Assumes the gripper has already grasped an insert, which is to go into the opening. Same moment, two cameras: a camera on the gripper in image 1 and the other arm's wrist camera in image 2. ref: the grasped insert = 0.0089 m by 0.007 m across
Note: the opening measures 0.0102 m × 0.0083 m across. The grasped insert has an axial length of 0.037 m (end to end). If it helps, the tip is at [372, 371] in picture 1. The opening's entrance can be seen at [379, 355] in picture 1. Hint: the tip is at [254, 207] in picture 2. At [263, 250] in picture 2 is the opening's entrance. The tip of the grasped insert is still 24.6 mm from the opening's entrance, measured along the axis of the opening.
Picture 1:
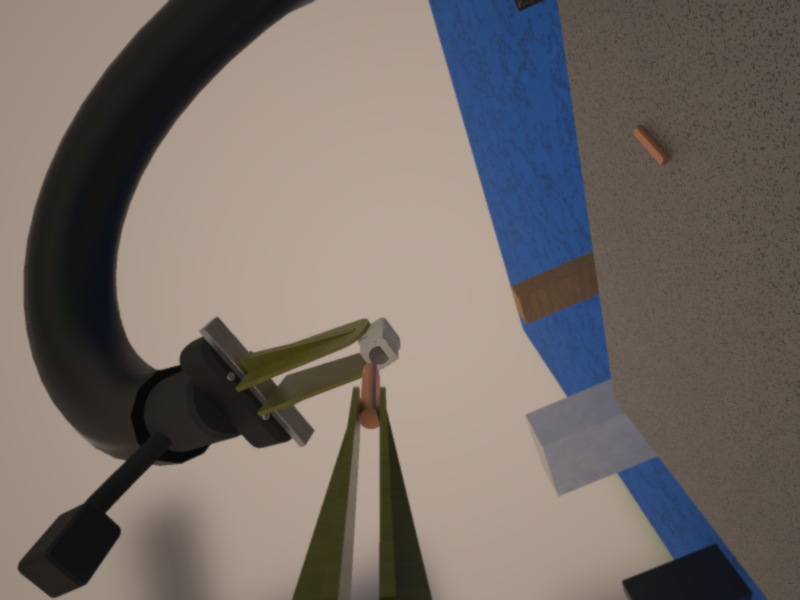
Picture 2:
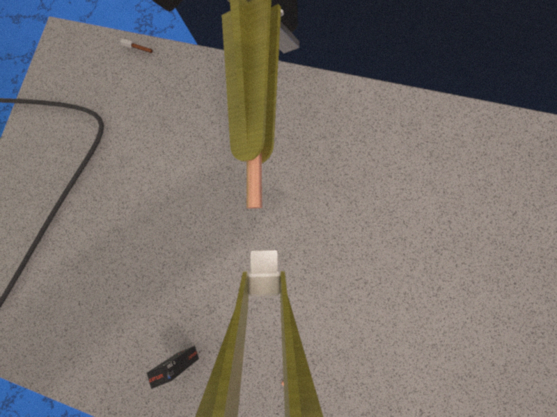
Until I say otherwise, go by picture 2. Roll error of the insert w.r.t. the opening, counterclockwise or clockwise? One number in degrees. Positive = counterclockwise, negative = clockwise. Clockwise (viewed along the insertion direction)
-21

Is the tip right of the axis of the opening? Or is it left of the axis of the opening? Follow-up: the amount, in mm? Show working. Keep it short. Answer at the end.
Tip at [254, 207], opening at [263, 250]
Gap along the axis ≈ 24.6 mm
Pushed straight in, it lands at [254, 251]
Its miss has a component of 9.2 px left
Scale that way ≈ 1.77 px/mm
Offset = 9.2 / 1.77 = 5.2 mm
Answer: 5.2 mm left

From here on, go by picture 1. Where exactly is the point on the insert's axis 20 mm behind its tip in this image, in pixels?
[371, 395]

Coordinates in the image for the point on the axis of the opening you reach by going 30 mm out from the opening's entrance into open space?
[379, 386]

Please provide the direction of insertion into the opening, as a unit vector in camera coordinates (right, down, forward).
[-0.06, -0.33, 0.94]

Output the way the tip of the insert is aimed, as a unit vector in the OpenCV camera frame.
[-0.06, -0.33, 0.94]

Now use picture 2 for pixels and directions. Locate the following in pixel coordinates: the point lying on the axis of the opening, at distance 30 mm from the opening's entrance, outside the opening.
[263, 198]

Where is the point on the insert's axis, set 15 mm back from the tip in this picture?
[254, 182]

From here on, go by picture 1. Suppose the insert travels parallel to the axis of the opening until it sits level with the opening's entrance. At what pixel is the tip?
[373, 347]

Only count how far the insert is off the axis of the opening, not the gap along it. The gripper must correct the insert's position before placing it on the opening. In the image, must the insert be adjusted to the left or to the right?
To the right

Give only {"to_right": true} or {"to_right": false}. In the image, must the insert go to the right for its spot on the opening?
{"to_right": true}
